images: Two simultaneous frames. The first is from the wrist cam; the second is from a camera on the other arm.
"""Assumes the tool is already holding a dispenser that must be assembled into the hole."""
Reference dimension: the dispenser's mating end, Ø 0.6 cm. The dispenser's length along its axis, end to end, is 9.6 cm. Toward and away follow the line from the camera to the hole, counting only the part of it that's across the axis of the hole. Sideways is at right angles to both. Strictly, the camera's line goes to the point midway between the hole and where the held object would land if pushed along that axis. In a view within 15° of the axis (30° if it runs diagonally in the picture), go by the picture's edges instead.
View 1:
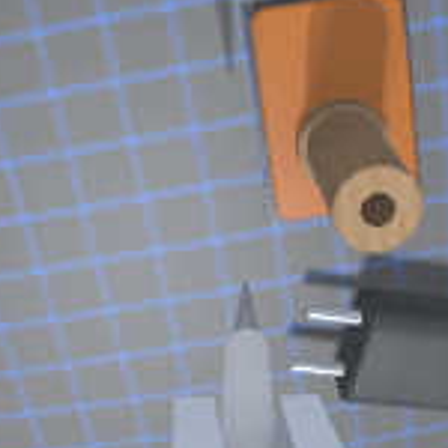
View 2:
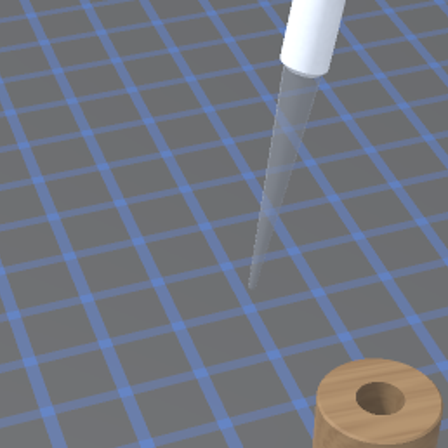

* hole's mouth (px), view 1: (378, 209)
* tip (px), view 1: (245, 284)
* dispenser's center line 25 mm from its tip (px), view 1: (246, 320)
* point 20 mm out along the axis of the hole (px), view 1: (399, 248)
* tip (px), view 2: (251, 287)
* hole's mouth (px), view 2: (380, 398)
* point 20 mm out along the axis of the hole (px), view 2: (393, 299)
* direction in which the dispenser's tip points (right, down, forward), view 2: [-0.26, 0.73, 0.63]
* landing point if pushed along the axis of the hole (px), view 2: (251, 293)
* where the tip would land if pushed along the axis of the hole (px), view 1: (244, 281)
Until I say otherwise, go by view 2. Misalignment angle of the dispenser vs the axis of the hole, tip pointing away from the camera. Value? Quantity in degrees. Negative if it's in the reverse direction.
-7
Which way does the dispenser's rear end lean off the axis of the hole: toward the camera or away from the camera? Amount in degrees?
away, 7 deg
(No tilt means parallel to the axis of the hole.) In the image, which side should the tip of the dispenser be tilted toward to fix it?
Right
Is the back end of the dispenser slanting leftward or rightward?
It slants rightward.
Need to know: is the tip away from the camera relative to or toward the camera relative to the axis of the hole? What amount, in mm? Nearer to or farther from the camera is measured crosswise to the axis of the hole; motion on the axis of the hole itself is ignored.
away, 24.5 mm
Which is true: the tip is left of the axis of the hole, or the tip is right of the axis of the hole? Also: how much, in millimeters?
left, 22.9 mm
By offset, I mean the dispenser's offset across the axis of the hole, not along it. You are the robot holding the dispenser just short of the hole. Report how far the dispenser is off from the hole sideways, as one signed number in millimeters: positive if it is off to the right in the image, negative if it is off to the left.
-22.9 mm
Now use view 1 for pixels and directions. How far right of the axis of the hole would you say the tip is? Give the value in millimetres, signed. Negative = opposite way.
-33.1
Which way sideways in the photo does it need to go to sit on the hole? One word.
right
